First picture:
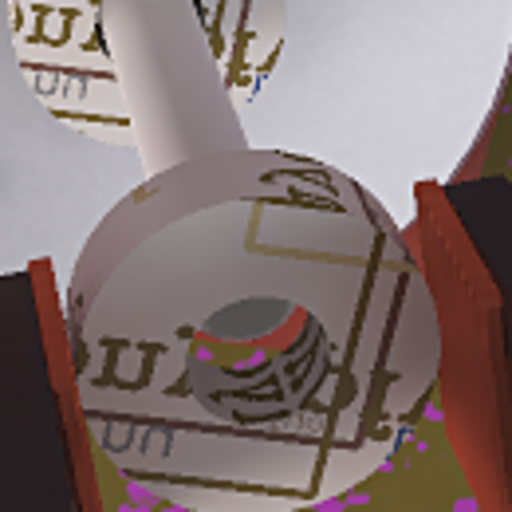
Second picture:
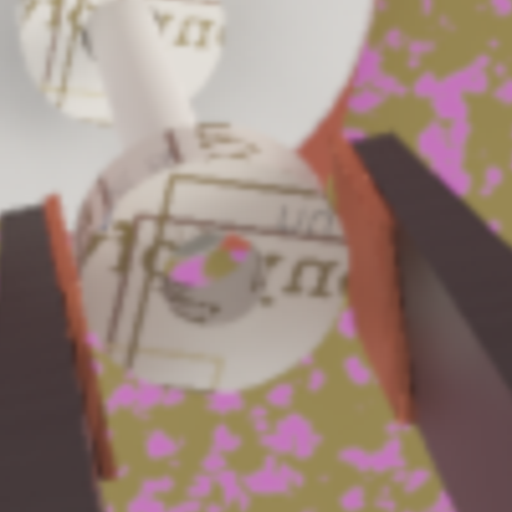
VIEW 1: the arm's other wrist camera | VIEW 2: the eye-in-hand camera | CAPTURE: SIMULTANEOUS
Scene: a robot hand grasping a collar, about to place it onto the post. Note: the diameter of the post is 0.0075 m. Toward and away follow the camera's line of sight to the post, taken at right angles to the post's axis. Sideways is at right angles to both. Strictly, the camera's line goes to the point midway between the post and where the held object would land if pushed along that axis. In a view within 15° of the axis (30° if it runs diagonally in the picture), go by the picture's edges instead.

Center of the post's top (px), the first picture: [243, 294]
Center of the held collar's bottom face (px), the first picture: [238, 306]
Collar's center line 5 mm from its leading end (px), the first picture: [252, 344]
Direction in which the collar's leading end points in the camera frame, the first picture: [0.00, -0.44, 0.90]
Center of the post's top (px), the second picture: [188, 223]
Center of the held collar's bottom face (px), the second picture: [200, 238]
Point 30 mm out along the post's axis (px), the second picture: [253, 411]
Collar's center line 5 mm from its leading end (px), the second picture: [210, 266]
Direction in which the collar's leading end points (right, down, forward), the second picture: [0.00, -0.44, 0.90]
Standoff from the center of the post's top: 2.2 mm
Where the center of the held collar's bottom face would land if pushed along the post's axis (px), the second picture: [196, 227]
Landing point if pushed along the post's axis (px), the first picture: [233, 290]

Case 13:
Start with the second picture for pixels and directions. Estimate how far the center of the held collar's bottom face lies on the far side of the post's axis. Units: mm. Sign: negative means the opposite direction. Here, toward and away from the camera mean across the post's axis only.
0.5
